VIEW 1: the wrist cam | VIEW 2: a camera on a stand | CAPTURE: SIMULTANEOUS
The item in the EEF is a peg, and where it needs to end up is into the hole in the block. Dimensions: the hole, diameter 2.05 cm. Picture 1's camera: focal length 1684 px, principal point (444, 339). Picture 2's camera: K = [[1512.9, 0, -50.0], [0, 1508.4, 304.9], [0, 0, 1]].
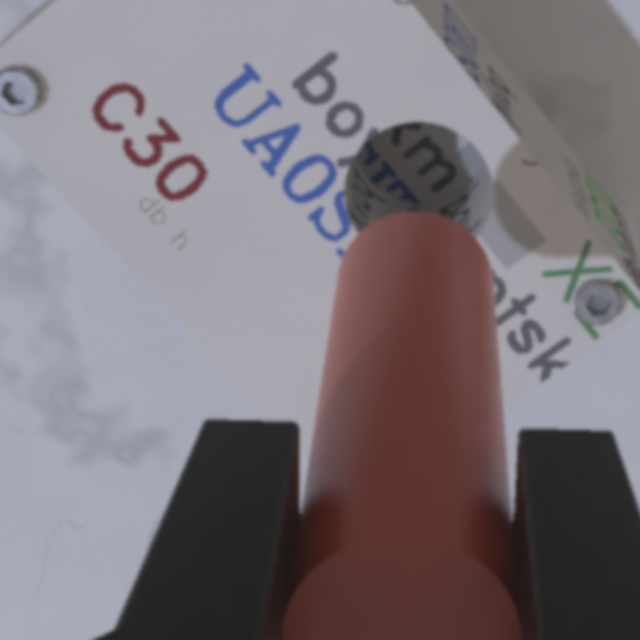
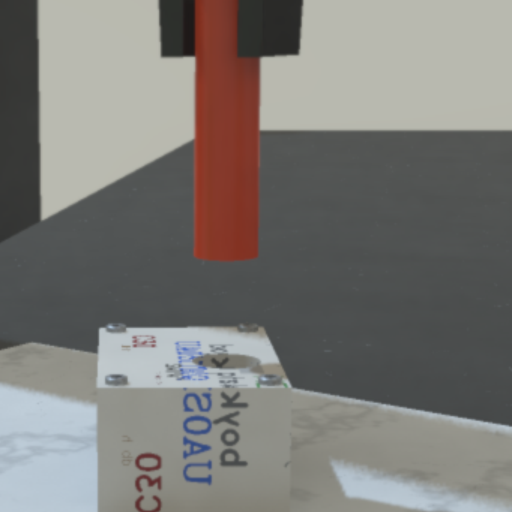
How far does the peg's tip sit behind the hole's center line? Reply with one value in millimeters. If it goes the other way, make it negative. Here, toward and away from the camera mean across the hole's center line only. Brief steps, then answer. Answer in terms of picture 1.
Picture 1: leading end at (415, 285), hole at (418, 194)
Picture 2: leading end at (226, 255), hole at (226, 361)
Let g be the gap along the axis, d the offset away from picture 1's camera, and s the offset to the right in picture 1
s ≈ 0.0 mm
In picture 1 it looks 10.9 mm out along the axis: 0.32 g + 0.95 d = 10.9
In picture 2 it looks 31.2 mm out along the axis: 0.97 g - 0.18 d - 0.13 s = 31.2
Solving: g = 32.3 mm, d = 0.6 mm
Final answer: 0.6
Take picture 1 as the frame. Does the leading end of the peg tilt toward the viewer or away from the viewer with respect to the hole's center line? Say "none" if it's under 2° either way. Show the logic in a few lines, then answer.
If it were straight, the peg would be seen about 22° from end-on
It's seen about 22° from end-on
Its back end leans 22 - 22 = 0°
Final answer: none
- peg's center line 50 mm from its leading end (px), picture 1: (407, 484)
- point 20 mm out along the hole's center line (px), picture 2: (227, 295)
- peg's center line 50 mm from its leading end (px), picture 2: (227, 86)
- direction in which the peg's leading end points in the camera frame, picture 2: [0.03, 0.98, 0.19]
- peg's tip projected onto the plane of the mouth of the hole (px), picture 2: (225, 361)
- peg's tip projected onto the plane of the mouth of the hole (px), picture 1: (418, 199)
